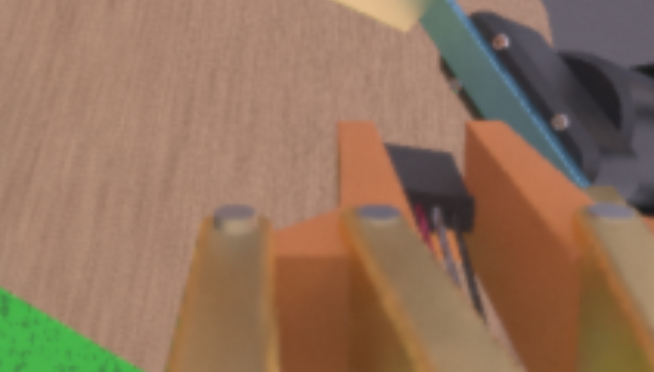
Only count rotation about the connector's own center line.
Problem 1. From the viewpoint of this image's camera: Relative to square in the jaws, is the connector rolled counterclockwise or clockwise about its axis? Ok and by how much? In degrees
clockwise, 7.6°
